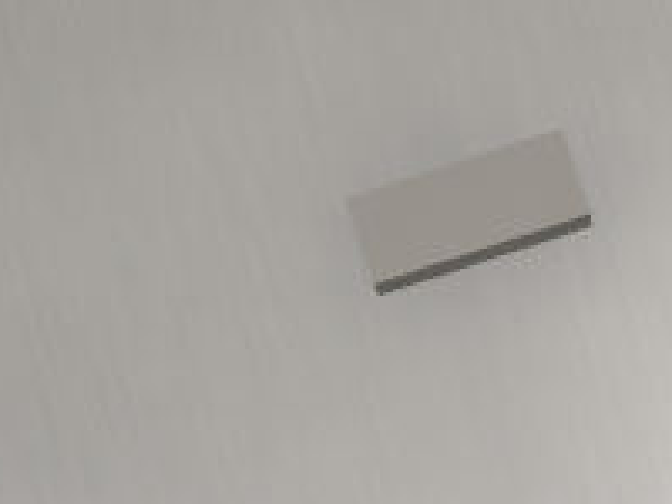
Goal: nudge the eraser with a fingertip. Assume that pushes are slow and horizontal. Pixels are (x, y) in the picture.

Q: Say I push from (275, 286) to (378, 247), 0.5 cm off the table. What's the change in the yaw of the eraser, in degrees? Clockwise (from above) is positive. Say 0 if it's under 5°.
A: 0

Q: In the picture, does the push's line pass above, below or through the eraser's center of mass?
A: Through it

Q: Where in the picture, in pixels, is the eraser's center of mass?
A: (469, 212)
